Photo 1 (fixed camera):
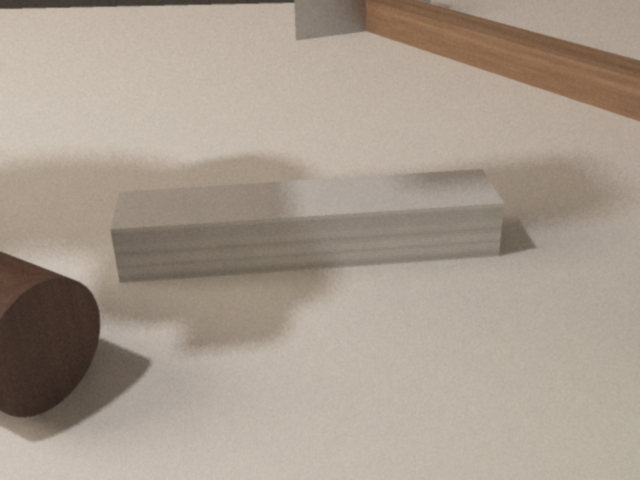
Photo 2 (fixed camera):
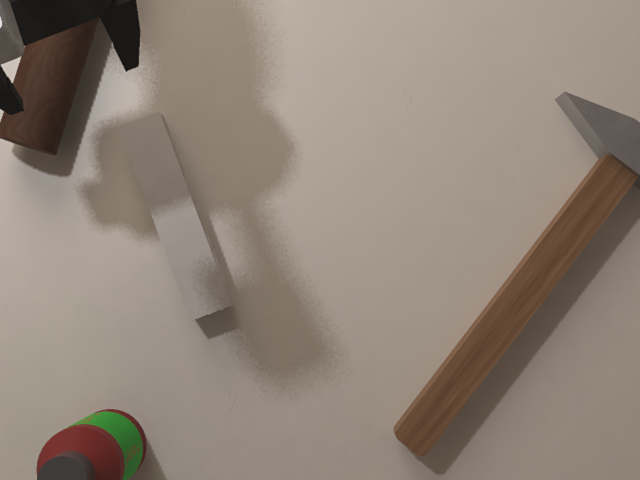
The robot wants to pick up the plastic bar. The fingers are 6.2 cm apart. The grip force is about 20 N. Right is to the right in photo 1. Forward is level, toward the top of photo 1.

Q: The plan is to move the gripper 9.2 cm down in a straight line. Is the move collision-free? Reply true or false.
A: false
